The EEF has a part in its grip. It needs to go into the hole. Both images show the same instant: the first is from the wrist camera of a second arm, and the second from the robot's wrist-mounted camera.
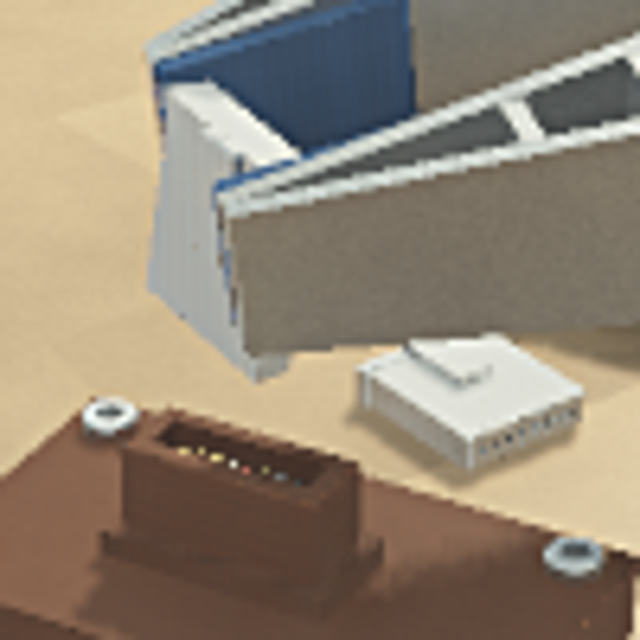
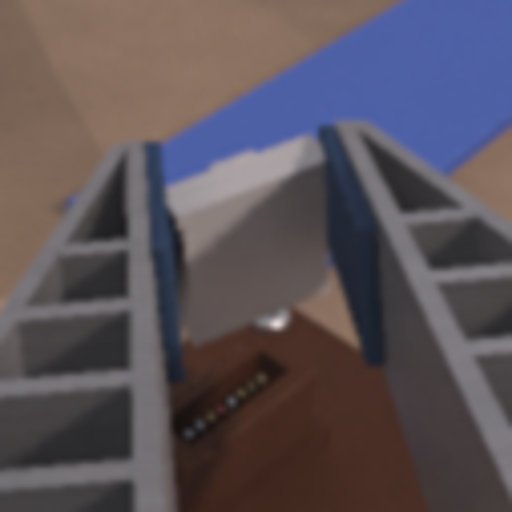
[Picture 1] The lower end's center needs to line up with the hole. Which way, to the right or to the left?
Right
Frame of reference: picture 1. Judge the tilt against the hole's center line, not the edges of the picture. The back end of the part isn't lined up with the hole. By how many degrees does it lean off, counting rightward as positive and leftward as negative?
+9°
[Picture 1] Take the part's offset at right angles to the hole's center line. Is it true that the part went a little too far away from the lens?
Yes
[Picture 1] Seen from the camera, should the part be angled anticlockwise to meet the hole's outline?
Yes
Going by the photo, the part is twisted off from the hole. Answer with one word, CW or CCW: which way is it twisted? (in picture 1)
CW
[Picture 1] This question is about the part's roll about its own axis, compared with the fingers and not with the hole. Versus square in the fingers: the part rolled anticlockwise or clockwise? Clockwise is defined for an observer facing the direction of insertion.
Anticlockwise
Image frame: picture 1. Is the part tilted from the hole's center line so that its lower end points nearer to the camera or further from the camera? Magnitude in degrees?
Further, 5°
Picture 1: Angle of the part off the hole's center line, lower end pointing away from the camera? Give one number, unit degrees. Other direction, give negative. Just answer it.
5
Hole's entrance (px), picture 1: (239, 453)
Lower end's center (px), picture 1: (215, 331)
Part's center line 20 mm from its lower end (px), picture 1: (243, 155)
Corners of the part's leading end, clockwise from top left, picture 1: (144, 289), (178, 278), (288, 374), (254, 386)
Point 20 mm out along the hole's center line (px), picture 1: (237, 279)
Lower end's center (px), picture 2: (254, 307)
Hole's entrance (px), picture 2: (227, 396)
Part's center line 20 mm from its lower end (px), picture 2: (246, 189)
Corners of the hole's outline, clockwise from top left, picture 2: (160, 423), (260, 350), (290, 370), (189, 446)
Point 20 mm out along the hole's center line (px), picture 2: (235, 270)
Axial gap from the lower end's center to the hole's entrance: 13 mm
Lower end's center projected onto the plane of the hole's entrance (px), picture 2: (248, 387)
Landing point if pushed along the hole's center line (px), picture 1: (217, 441)
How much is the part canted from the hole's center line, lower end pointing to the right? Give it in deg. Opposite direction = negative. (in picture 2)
6
